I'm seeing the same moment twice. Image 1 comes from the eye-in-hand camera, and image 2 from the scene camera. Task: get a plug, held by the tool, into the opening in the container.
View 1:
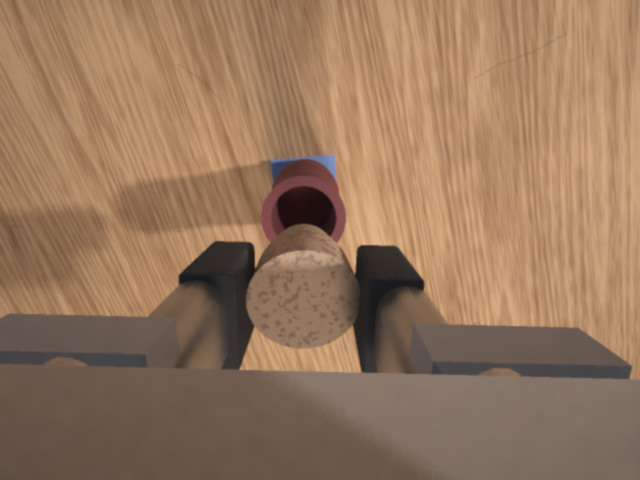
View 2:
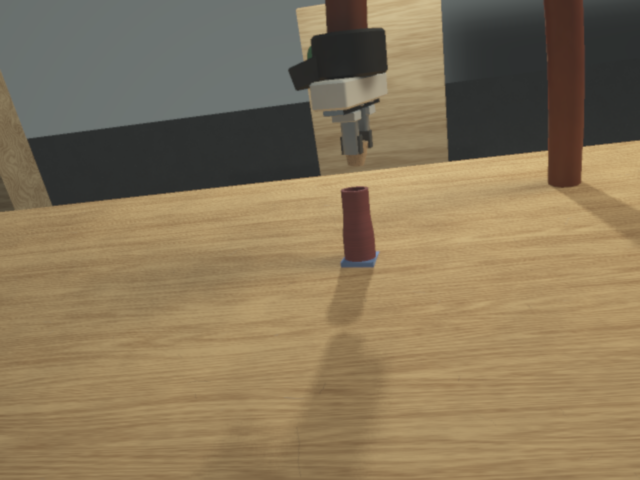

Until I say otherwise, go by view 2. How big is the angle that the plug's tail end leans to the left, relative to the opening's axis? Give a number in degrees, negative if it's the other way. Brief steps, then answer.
Leading end at (355, 165)
10 mm back along its center line: (356, 155)
If it were straight, that would be at (355, 155)
The difference has a component of 1.0 px to the right
At about 0.97 px/mm, that's 1.0 / 0.97 = 1.0 mm
Its tail end leans asin(1.0 / 10) = 6° that way, so its leading end points to the left
Answer: -6

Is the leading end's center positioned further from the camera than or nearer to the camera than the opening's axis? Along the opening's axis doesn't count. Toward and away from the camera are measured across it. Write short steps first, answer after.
View 2: leading end at (355, 165), opening at (354, 189)
View 1: leading end at (303, 252), opening at (303, 218)
Let g be the gap along the axis, d the offset away from view 2's camera, and s the offset to the right in view 2
s ≈ 3.6 mm
In view 2 it looks 24.7 mm out along the axis: 0.98 g + 0.19 d = 24.7
In view 1 it looks 0.4 mm across the axis (right is positive): 0.92 d + 0.38 s = 0.4
Solving: g = 25.4 mm, d = -1.1 mm
Answer: nearer
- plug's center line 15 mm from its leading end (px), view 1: (303, 280)
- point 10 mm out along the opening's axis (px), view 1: (303, 225)
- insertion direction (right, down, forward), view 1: [-0.03, -0.27, 0.96]
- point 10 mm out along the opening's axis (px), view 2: (353, 179)
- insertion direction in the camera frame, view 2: [0.10, 0.95, 0.28]
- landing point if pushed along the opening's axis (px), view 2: (357, 188)
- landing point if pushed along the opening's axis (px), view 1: (304, 229)
